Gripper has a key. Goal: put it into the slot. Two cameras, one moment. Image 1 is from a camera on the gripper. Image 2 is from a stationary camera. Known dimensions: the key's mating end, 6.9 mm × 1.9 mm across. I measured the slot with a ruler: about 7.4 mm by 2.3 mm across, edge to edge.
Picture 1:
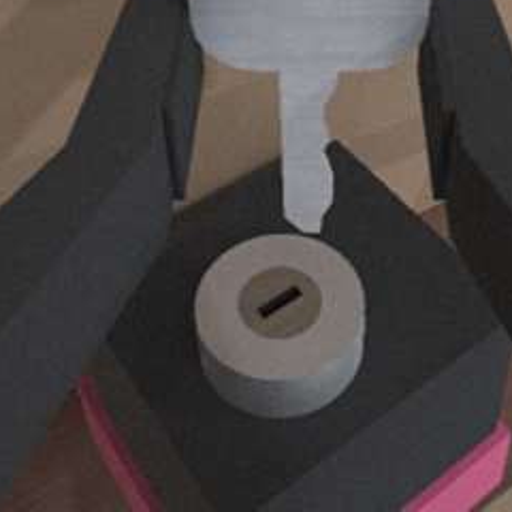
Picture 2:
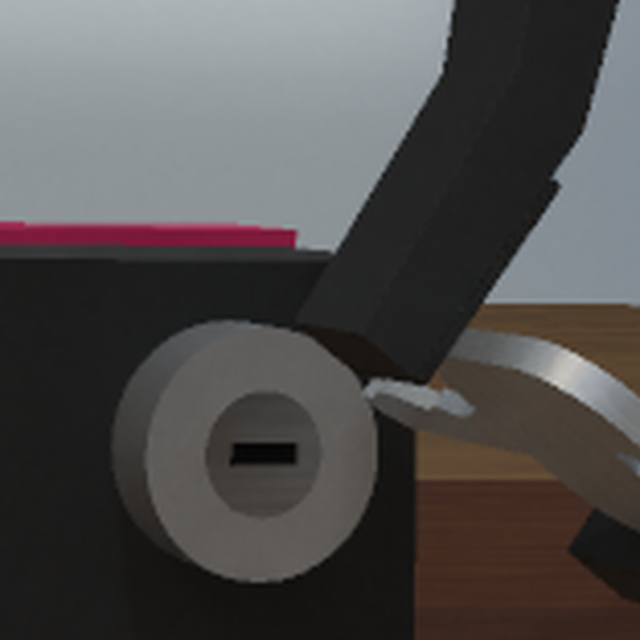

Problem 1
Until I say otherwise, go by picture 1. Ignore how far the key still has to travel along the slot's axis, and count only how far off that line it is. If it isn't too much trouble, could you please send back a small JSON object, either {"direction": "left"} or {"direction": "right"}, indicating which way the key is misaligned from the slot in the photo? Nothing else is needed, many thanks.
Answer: {"direction": "right"}
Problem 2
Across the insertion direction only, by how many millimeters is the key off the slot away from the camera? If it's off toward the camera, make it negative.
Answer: -7 mm
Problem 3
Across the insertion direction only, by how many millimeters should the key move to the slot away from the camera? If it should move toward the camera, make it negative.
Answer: +7 mm
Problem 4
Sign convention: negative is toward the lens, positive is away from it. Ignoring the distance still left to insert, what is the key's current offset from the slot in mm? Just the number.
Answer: -7
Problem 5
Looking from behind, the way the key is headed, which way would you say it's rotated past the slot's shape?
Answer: Clockwise.
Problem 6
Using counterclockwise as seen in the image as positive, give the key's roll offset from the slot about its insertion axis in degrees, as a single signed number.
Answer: -37
